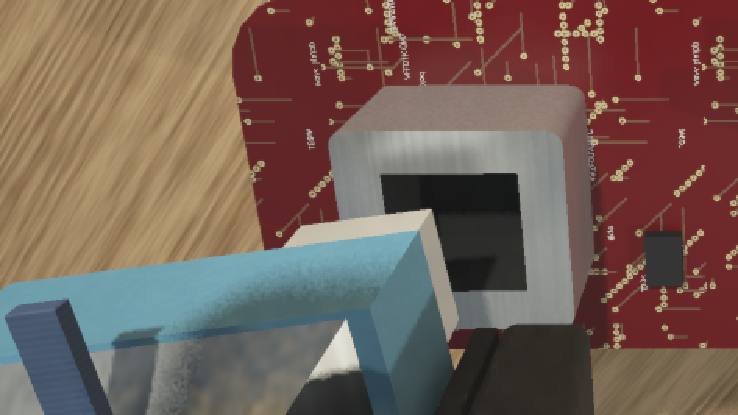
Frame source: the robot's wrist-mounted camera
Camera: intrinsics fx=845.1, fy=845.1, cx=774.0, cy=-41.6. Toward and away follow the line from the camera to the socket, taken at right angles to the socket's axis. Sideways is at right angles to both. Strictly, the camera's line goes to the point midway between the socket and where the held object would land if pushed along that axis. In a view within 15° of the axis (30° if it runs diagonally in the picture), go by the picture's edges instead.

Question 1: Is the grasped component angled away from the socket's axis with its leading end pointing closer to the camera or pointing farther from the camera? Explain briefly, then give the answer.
If it were straight, the grasped component would be seen about 41° from end-on
It's seen about 39° from end-on
Its rear end leans 41 - 39 = 2° closer to the camera, so its leading end points farther from the camera
So: Farther
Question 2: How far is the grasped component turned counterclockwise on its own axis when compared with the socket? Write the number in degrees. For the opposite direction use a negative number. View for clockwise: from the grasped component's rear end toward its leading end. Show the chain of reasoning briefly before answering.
Across its leading end, its midline runs from [323, 277] to [444, 261]
Matched to the socket, that would run from [322, 271] to [445, 268]
So it's rolled about 7° counterclockwise
So: +7
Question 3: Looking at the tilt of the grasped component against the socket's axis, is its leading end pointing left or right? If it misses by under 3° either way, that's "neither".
neither
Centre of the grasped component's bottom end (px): [384, 269]
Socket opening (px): [455, 233]
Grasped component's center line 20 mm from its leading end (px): [299, 400]
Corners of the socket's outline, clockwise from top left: [379, 173], [517, 173], [527, 291], [395, 291]
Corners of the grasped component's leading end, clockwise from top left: [308, 224], [431, 208], [457, 312], [338, 328]
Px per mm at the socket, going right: 8.1
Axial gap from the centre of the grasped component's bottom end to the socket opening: 7.6 mm
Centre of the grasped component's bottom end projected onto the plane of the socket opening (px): [410, 232]
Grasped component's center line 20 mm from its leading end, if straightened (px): [291, 403]
